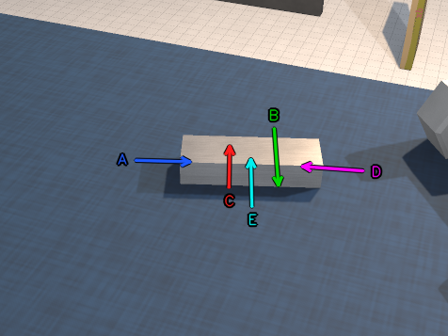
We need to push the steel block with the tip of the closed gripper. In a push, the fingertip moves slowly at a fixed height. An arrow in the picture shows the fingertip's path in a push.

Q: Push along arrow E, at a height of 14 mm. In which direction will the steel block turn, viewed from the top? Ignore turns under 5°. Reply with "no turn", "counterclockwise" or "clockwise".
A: no turn
